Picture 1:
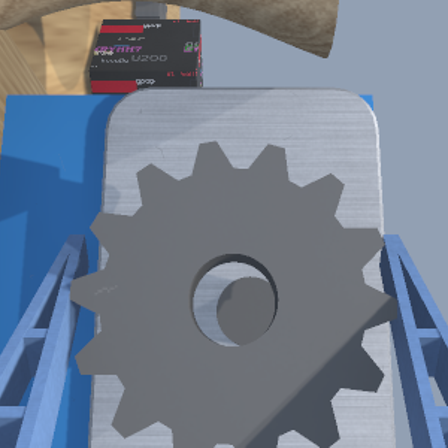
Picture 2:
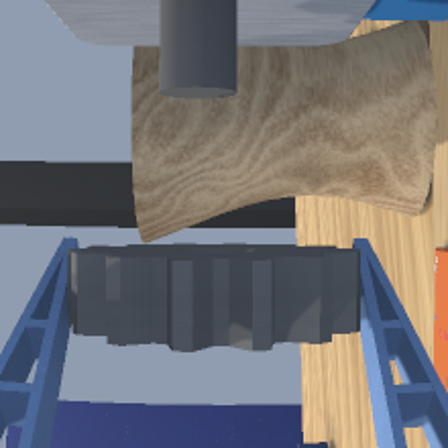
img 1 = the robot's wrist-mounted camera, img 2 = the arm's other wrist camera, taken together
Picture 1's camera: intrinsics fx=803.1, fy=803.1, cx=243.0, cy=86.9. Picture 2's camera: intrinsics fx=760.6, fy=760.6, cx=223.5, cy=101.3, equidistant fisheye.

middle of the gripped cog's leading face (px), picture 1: x=234, y=303
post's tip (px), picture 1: x=250, y=311
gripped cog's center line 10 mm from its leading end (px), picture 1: x=233, y=300
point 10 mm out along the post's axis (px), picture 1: x=250, y=308
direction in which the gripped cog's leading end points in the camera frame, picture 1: [0.00, 0.31, 0.95]
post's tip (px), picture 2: x=197, y=93
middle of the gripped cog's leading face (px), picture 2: x=214, y=250
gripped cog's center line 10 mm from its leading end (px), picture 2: x=214, y=307
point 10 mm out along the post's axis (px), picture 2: x=197, y=150
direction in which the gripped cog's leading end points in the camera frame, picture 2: [0.00, -0.99, 0.14]
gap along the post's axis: 27.2 mm
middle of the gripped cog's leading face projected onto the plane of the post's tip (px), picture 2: x=214, y=93
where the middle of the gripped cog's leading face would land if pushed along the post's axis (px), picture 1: x=235, y=311
